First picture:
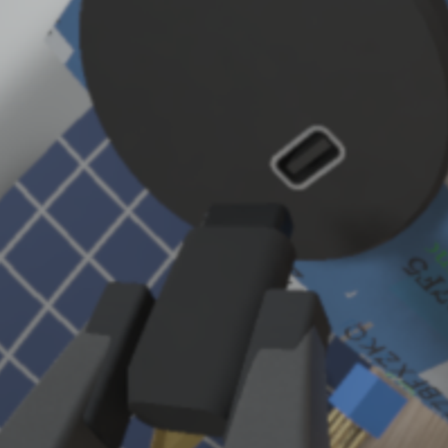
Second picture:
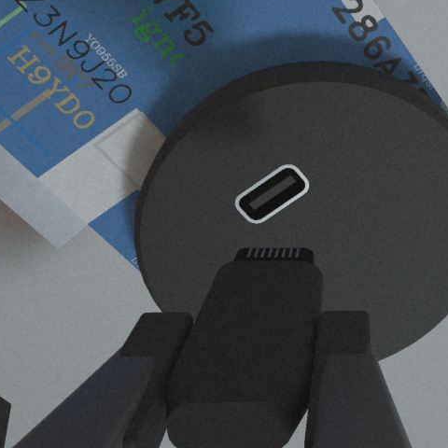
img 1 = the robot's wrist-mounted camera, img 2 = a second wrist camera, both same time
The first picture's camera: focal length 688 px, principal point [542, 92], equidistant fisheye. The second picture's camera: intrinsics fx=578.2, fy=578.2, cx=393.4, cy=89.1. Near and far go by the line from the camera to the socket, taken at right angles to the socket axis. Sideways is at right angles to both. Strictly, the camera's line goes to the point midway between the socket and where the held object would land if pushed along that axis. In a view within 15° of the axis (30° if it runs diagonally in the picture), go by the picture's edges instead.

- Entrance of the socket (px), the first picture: [307, 158]
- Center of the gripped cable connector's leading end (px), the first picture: [251, 217]
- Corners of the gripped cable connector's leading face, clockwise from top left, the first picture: [207, 202], [286, 202], [297, 231], [219, 231]
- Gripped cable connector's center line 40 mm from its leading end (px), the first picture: [185, 403]
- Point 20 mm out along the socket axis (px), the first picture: [271, 215]
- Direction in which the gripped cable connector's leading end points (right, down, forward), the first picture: [-0.04, -0.55, 0.84]
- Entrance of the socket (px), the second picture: [272, 194]
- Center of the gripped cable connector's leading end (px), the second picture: [275, 263]
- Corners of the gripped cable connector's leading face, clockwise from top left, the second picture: [235, 247], [314, 247], [314, 278], [237, 279]
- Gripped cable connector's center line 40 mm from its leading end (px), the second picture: [234, 411]
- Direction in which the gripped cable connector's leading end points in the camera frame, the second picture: [-0.06, -0.23, 0.97]
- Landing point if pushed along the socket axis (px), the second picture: [279, 203]
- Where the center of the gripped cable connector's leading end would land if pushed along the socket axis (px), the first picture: [297, 148]

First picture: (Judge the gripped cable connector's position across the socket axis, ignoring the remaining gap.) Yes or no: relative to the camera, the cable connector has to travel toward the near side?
No

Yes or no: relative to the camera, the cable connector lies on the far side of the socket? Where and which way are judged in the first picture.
No

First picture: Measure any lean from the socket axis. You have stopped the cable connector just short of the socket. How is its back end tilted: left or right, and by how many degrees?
Right, 8°

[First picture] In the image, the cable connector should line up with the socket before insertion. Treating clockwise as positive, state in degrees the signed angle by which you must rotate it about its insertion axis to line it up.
-36°

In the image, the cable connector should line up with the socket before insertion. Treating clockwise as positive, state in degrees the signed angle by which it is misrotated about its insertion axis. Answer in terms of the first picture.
+36°

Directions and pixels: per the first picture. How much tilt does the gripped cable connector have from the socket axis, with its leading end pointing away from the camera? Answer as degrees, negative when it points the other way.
-1

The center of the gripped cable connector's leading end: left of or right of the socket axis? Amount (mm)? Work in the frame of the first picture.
Left, 2.9 mm
